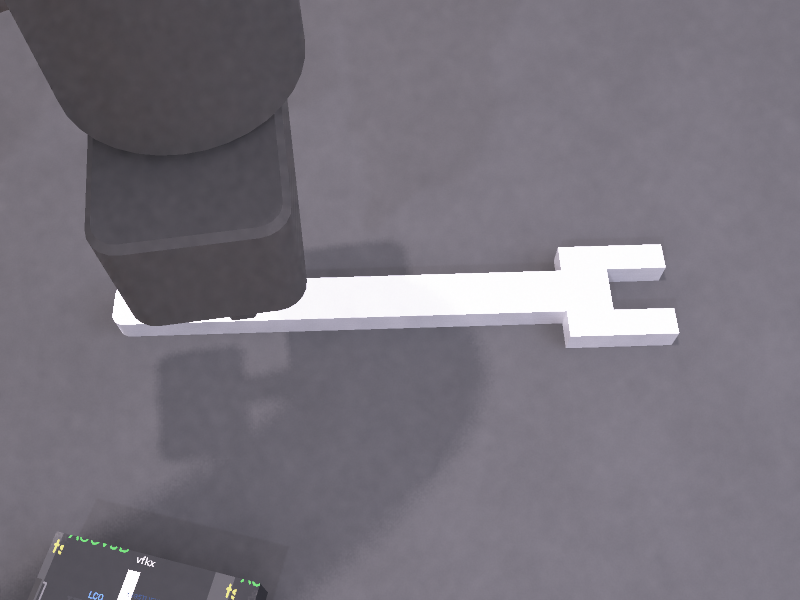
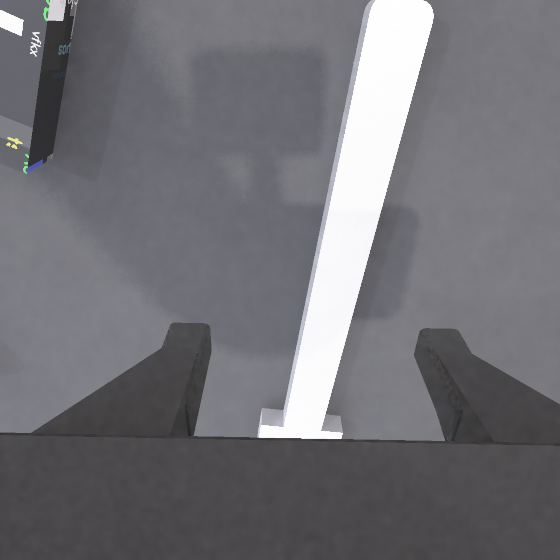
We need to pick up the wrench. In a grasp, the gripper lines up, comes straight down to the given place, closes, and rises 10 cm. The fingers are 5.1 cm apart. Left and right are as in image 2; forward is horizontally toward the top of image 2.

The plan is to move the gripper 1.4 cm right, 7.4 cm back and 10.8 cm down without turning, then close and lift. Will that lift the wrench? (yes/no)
yes
